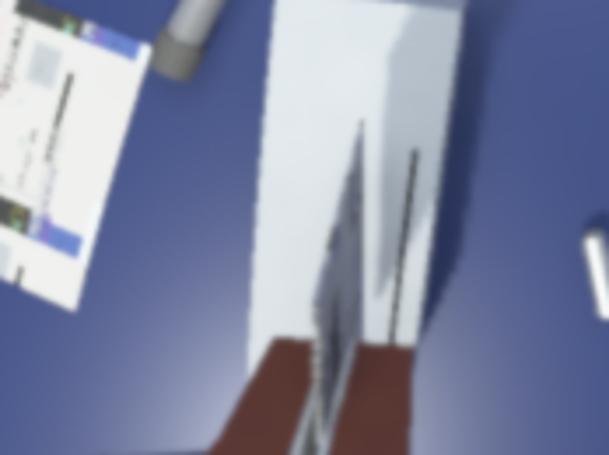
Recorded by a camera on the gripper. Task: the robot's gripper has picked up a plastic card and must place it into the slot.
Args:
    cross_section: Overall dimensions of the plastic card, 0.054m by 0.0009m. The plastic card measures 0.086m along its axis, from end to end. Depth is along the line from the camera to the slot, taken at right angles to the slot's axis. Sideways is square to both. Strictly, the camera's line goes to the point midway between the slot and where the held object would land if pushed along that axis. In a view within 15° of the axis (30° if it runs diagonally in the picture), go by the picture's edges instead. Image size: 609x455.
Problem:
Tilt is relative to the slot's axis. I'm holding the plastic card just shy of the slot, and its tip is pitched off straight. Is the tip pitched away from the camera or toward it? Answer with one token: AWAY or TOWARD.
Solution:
TOWARD
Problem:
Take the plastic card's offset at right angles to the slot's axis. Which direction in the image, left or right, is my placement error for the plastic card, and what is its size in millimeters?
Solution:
Left, 11 mm
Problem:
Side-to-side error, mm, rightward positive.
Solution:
-11 mm
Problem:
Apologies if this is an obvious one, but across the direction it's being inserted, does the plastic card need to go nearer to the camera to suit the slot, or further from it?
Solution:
further
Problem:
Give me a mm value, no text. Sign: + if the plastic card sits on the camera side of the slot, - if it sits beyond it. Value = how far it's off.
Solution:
6
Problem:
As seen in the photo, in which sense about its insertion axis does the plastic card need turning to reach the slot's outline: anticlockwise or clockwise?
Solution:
clockwise
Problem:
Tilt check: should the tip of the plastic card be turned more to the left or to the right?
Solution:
right
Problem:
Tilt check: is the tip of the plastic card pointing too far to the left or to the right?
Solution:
left
